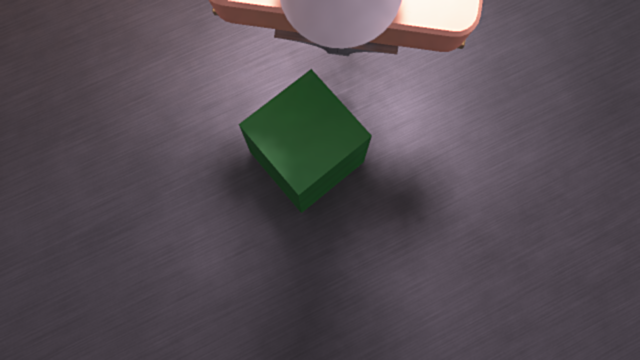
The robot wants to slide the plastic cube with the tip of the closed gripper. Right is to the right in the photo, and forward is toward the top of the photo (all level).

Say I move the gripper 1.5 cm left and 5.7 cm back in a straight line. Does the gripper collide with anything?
Yes
